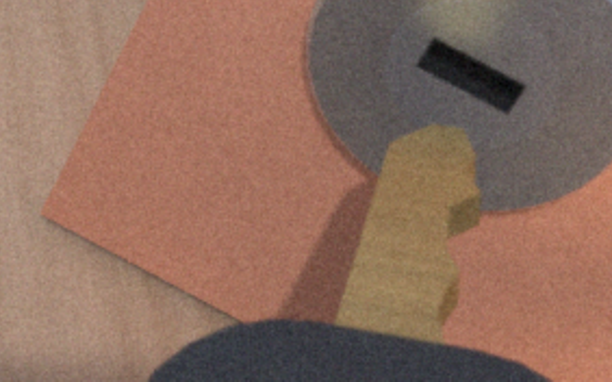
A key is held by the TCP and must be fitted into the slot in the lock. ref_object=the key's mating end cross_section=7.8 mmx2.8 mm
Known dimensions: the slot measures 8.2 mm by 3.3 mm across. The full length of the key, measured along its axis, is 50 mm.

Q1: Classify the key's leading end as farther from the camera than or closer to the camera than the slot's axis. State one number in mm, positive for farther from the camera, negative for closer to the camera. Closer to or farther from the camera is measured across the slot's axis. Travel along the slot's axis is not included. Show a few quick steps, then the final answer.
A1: Tip at [447, 141], slot at [471, 75]
Gap along the axis ≈ 5.6 mm
Pushed straight in, it lands at [456, 97]
Its miss has a component of 24.2 px farther from the camera
Scale that way ≈ 10.52 px/mm
Offset = 24.2 / 10.52 = 2.3 mm
Final answer: +2.3
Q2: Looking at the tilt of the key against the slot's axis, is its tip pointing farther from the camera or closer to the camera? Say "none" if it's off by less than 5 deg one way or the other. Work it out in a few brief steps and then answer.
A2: If it were straight, the key would be seen about 38° from end-on
It's seen about 37° from end-on
Its tail end leans 38 - 37 = 1° closer to the camera, so its tip points farther from the camera
Final answer: none
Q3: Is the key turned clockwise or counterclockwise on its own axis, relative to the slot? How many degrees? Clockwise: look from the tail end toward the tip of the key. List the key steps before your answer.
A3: Across its tip, its midline runs from [431, 139] to [462, 144]
Matched to the slot, that would run from [433, 134] to [460, 149]
So it's rolled about 25° counterclockwise
Final answer: counterclockwise, 25 deg
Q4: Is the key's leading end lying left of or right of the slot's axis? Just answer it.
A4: left
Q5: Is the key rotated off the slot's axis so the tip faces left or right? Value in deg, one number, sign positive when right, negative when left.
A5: +2
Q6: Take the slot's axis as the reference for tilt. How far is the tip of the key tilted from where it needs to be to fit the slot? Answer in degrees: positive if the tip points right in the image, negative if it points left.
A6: +2°
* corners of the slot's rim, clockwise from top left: [433, 36], [527, 85], [507, 114], [415, 65]
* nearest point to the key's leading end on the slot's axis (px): [462, 119]
